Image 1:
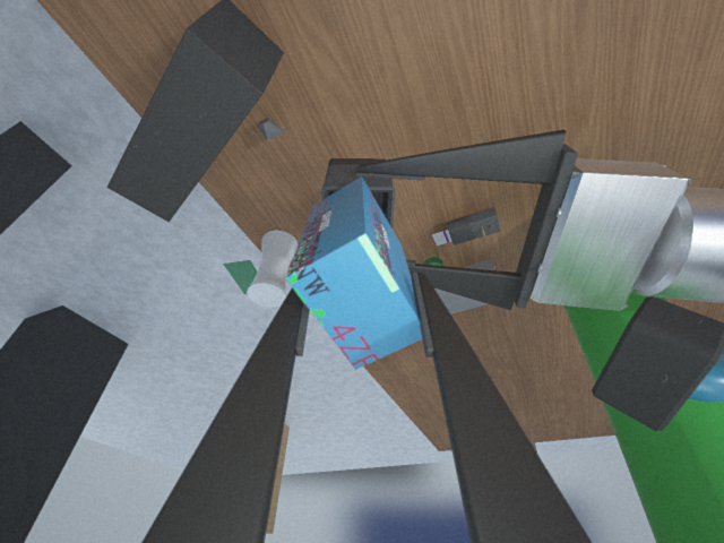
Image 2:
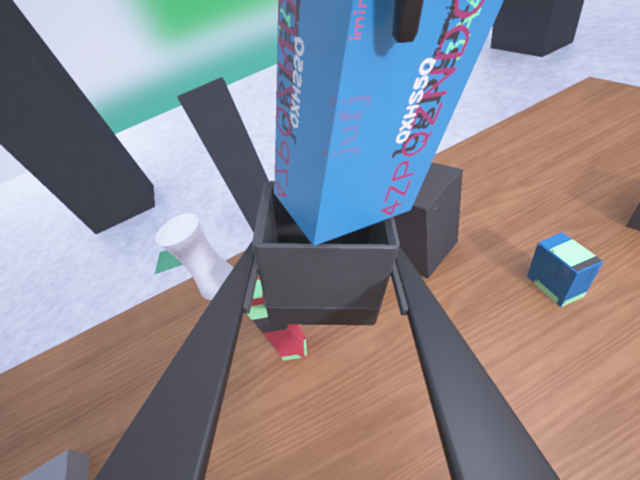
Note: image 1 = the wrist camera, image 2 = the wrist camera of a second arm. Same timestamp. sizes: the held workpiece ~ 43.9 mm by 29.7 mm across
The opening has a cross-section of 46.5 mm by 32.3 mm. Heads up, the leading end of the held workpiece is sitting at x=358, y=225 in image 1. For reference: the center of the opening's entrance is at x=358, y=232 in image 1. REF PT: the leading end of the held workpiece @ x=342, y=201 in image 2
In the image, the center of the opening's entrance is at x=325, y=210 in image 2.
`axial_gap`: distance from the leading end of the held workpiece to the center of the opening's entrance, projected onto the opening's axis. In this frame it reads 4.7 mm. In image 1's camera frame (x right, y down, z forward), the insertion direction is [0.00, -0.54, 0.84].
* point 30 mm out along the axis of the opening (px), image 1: x=358, y=259
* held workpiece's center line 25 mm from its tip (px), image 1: x=358, y=242
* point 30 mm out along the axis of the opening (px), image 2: x=327, y=141
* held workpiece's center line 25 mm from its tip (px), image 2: x=356, y=143
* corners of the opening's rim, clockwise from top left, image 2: x=270, y=184, x=379, y=186, x=390, y=241, x=261, y=239
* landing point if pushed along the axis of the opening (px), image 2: x=342, y=211
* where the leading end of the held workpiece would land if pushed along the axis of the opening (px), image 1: x=358, y=222
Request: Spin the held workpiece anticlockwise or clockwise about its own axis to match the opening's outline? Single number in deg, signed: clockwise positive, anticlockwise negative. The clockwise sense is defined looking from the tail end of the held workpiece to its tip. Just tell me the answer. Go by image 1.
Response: 31
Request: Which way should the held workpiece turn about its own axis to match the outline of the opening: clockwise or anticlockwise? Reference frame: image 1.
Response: clockwise
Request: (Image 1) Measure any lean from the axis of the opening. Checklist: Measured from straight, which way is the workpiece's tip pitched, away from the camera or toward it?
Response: The tip is pitched 6° away from the camera.
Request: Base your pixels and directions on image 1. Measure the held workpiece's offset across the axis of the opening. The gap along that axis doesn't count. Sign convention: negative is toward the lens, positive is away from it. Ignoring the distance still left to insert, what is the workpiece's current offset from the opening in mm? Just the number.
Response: -6.6
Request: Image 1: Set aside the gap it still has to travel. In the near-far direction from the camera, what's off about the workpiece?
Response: It's too near the camera.
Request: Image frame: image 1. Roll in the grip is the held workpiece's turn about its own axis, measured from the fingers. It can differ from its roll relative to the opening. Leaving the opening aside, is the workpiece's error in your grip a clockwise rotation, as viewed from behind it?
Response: No
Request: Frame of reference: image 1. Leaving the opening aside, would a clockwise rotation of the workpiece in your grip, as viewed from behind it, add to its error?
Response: No
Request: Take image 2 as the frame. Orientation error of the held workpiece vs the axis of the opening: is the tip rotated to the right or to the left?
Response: left
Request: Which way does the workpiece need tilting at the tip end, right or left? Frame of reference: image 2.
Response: Right
